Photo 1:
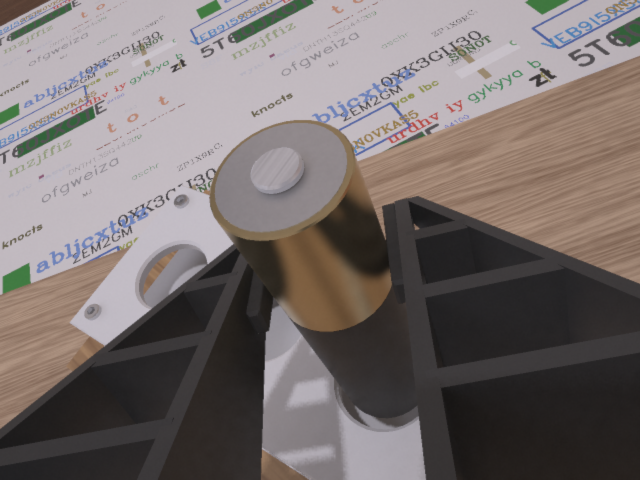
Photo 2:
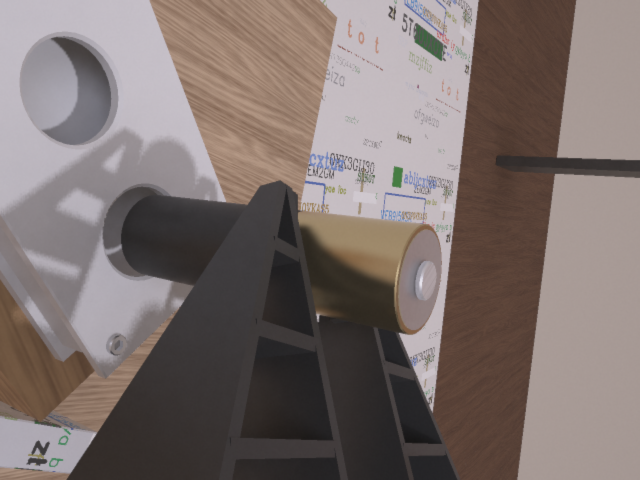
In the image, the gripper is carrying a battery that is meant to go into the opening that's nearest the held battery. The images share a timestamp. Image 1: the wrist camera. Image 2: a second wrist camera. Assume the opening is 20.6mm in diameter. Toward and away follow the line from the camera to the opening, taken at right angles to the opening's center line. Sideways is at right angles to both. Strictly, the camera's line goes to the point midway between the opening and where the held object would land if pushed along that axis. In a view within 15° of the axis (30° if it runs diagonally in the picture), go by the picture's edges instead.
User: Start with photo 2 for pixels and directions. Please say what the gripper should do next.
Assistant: Shift the battery 1 mm toward the camera. Then slide it straight in.
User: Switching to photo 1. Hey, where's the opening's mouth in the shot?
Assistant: (384, 378)
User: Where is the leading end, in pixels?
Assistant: (386, 374)
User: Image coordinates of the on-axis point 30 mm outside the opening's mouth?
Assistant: (349, 315)
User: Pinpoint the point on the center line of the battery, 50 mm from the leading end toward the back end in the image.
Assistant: (316, 243)
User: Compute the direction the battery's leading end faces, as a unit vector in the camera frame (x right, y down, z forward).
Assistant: [0.29, 0.55, 0.78]
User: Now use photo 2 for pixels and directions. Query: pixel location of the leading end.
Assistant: (154, 235)
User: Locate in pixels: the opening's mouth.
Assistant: (144, 232)
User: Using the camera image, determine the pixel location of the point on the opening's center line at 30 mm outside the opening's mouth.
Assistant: (245, 249)
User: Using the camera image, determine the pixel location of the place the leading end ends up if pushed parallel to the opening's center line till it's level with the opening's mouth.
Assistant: (147, 234)
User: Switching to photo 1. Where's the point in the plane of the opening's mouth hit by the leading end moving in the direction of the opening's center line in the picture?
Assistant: (388, 378)
